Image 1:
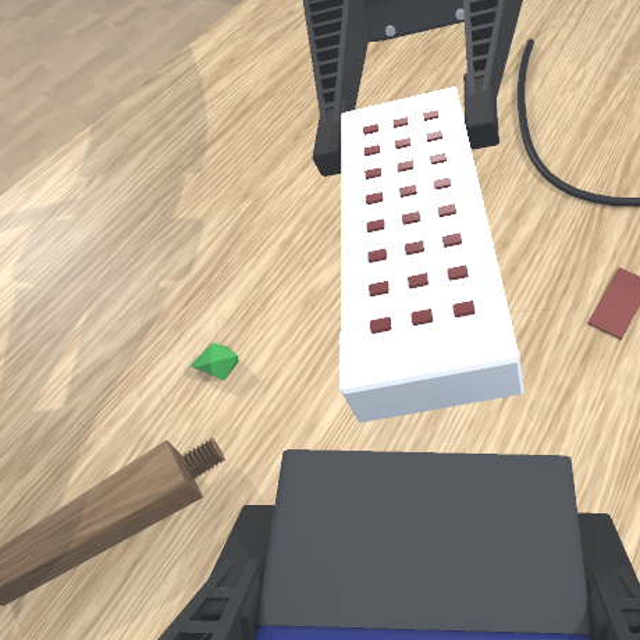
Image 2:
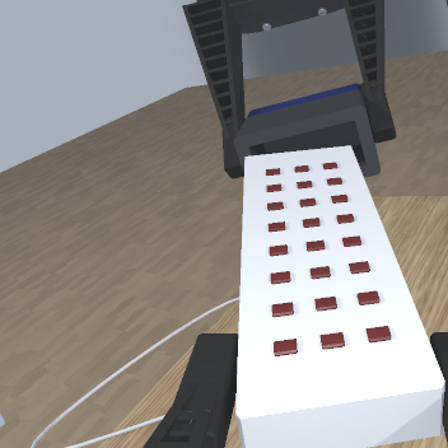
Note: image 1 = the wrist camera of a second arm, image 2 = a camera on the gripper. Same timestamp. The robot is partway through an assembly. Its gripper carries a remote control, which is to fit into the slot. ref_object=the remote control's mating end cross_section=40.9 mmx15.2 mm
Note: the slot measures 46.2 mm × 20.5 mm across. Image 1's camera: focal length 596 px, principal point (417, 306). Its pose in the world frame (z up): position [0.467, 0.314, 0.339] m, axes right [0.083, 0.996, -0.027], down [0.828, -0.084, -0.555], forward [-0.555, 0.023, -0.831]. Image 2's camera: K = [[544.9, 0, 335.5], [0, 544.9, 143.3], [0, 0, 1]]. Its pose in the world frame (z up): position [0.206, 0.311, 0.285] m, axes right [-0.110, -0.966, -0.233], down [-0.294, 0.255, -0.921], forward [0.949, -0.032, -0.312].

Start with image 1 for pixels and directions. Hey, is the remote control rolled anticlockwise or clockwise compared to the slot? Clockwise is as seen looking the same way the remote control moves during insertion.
Clockwise

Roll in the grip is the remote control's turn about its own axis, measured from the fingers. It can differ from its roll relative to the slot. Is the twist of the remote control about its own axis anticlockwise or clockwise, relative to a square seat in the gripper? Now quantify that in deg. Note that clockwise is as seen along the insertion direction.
3° anticlockwise

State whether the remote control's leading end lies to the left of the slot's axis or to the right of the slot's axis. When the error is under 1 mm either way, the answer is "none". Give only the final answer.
Right

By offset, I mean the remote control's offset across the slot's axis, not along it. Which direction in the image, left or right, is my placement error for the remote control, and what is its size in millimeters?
Right, 1.8 mm

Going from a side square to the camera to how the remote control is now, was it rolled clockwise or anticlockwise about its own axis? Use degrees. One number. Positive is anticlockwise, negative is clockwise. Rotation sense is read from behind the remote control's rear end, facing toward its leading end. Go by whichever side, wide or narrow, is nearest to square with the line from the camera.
-7

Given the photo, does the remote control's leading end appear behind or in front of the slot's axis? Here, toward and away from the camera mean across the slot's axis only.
In front

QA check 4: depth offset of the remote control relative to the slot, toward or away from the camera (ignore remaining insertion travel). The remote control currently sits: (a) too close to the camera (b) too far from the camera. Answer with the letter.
a

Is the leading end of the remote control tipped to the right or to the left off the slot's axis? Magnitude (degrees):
6° right

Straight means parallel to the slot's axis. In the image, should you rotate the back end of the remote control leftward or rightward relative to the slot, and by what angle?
Rightward, 6°

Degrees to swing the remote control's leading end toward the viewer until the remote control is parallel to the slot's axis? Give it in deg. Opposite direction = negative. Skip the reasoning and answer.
-7

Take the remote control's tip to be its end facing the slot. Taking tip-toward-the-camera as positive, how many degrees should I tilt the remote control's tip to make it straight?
-7 degrees
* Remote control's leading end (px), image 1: (434, 394)
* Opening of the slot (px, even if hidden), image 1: (425, 477)
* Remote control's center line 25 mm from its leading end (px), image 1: (425, 311)
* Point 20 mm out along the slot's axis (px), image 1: (427, 392)
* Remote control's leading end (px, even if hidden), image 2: (299, 167)
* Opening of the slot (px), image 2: (307, 156)
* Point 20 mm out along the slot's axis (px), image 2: (305, 173)
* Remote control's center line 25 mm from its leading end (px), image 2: (305, 199)
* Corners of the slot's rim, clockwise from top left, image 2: (248, 146), (354, 120), (366, 165), (262, 190)
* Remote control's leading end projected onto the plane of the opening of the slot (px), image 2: (302, 152)
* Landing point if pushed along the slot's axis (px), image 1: (434, 474)

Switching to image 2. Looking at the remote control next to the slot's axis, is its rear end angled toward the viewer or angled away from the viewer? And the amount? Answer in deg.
4° away

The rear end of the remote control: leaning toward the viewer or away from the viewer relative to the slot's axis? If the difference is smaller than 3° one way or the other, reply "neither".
Away
